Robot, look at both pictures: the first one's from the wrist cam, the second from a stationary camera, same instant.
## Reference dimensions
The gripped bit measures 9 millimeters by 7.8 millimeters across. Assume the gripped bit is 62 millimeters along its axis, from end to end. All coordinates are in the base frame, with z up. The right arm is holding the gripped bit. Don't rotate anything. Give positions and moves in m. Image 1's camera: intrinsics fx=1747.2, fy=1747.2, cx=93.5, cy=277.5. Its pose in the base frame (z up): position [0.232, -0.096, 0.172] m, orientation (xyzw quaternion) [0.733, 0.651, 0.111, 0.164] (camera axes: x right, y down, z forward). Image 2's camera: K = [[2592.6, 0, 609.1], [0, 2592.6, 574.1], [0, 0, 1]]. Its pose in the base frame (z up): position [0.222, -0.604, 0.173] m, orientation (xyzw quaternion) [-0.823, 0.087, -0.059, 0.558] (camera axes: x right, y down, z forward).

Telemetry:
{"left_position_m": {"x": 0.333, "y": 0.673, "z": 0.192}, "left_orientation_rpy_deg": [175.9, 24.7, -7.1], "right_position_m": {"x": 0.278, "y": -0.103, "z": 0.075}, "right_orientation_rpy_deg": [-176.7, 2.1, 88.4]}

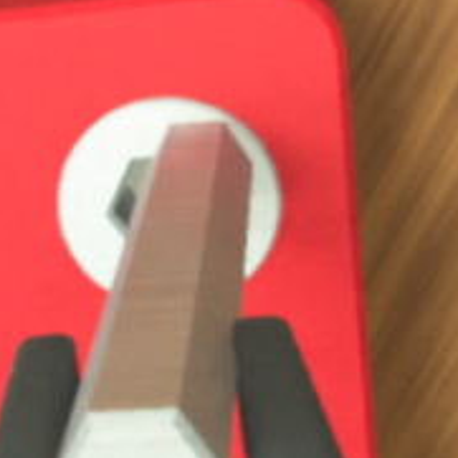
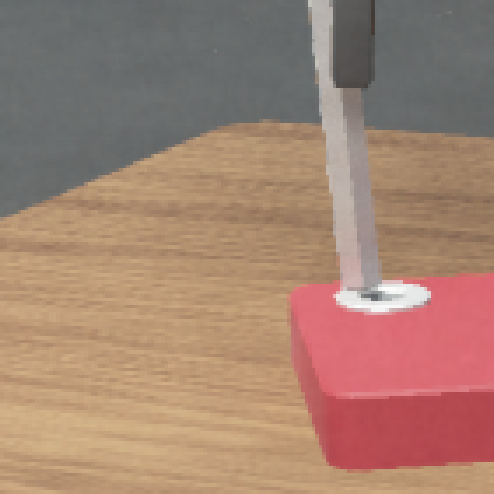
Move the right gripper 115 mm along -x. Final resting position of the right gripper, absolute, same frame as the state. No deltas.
{"x": 0.163, "y": -0.103, "z": 0.075}

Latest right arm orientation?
[-176.7, 2.1, 88.4]
